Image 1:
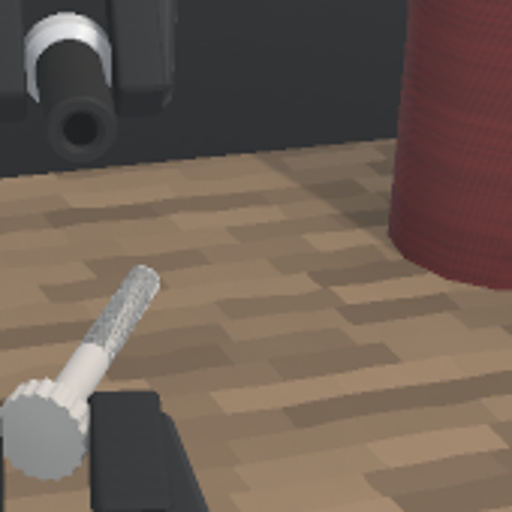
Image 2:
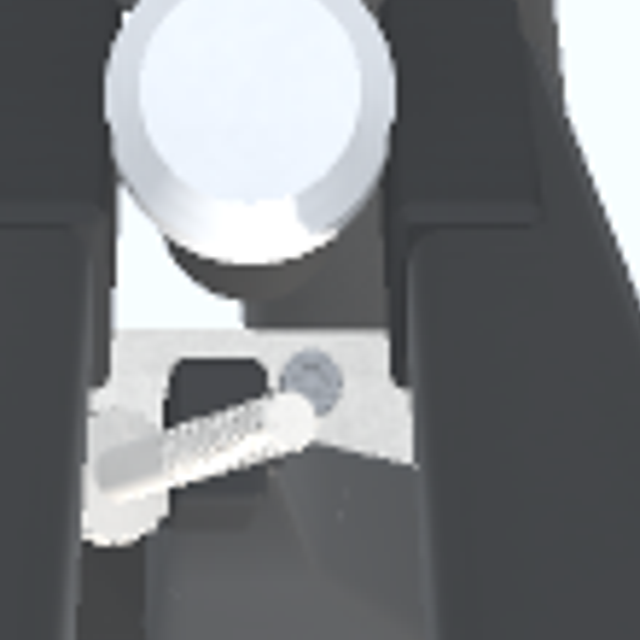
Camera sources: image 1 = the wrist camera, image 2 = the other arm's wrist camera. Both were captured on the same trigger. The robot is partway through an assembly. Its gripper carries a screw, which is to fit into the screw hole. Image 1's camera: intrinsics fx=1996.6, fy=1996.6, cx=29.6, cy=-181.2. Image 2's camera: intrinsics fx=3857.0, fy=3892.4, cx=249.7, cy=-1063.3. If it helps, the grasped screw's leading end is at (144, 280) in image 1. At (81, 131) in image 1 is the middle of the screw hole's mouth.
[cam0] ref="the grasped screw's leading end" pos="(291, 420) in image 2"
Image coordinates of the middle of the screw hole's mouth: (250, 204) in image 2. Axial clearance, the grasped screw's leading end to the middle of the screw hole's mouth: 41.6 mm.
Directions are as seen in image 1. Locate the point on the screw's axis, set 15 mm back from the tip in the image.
(89, 363)
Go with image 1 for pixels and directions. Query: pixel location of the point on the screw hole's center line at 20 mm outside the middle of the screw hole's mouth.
(97, 211)
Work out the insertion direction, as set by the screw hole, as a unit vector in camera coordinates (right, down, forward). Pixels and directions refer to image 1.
[-0.06, -0.24, 0.97]
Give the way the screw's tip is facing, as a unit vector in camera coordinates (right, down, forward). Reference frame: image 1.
[0.34, -0.23, 0.91]
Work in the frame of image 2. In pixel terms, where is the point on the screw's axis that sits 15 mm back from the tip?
(181, 454)
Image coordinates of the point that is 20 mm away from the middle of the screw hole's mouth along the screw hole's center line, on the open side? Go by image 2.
(250, 281)
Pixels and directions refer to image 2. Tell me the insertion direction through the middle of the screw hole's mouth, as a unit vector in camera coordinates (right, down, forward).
[0.00, -0.47, -0.88]
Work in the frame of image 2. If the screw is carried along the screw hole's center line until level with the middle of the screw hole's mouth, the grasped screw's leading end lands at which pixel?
(301, 290)
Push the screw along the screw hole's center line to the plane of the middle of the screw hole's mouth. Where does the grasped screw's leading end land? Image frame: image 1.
(100, 100)
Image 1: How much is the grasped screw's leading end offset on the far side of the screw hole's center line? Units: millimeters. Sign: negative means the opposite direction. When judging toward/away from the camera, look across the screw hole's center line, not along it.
-3
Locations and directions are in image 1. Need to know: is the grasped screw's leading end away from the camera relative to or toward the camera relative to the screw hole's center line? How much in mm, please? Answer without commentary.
toward, 3 mm
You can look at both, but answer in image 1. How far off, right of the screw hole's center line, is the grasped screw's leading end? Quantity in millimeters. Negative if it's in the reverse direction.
3
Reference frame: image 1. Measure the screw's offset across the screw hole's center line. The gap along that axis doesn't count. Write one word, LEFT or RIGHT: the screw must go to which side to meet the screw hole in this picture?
LEFT
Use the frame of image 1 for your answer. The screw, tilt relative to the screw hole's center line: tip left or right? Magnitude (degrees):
right, 23°
